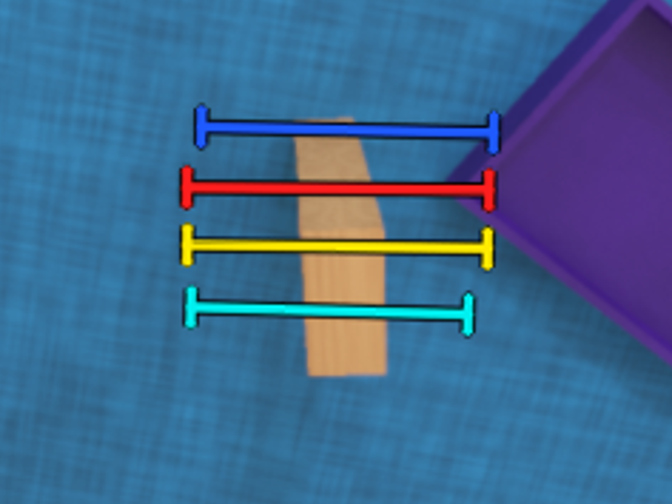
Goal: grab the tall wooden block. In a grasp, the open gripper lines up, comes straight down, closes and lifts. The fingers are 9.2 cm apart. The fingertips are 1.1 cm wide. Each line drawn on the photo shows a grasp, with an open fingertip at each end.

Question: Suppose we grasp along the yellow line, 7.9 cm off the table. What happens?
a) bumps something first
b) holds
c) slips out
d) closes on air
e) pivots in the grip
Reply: b
